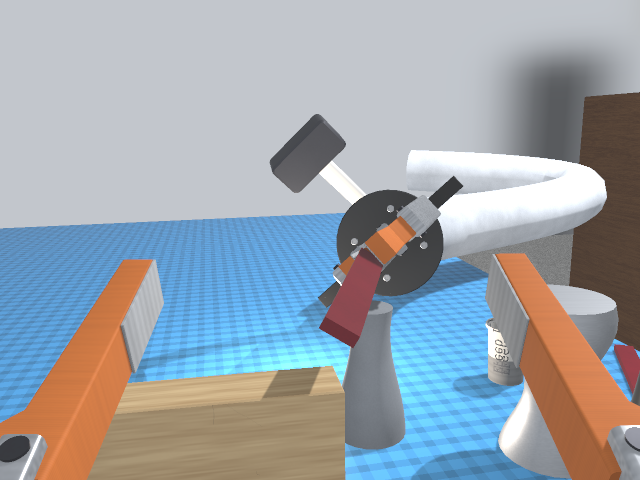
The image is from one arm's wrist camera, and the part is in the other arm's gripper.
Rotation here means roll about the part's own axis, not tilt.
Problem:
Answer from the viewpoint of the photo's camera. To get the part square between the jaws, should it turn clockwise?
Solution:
yes

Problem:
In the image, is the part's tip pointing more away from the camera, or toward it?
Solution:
toward

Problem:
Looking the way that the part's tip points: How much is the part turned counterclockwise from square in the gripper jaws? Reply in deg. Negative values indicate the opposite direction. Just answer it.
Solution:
-18

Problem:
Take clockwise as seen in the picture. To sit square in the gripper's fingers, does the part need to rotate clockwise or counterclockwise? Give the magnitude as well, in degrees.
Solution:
18° clockwise
